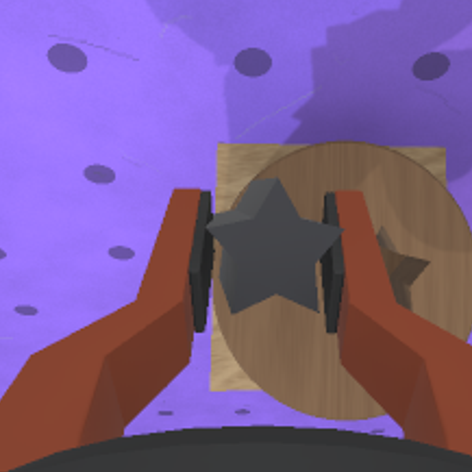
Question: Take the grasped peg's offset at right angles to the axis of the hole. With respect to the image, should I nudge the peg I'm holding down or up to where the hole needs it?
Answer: down

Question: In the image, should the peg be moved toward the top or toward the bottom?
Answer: Bottom

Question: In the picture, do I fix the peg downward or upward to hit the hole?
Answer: Fix it downward in the picture.

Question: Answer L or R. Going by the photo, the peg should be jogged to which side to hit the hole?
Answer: R

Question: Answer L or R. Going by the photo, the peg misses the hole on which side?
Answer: L

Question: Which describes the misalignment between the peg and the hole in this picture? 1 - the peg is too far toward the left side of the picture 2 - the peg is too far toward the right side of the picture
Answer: 1

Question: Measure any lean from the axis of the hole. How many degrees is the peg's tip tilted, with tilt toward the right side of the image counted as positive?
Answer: -5°

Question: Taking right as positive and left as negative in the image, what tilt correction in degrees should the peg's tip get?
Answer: 5°

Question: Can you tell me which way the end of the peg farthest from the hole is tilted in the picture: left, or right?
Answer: Right
